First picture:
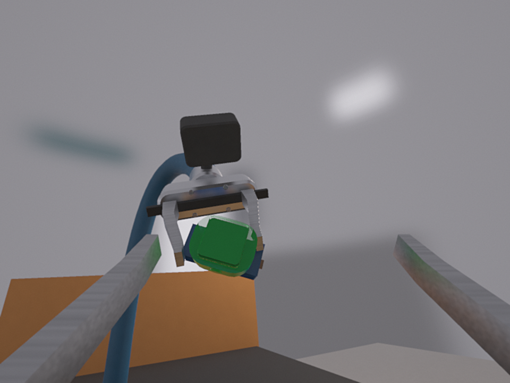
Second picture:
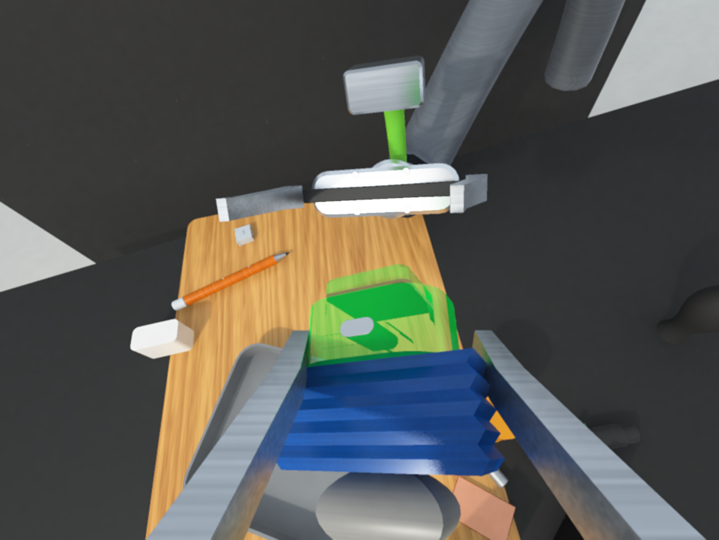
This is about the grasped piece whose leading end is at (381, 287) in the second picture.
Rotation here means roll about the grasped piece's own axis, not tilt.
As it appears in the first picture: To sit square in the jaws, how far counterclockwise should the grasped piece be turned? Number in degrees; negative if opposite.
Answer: 27
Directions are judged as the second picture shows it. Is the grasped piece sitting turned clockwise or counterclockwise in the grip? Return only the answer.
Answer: counterclockwise
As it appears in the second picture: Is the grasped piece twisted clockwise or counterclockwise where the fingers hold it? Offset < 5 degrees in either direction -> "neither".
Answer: counterclockwise
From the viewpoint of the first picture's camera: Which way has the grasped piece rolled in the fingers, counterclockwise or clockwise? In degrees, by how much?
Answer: clockwise, 27 degrees
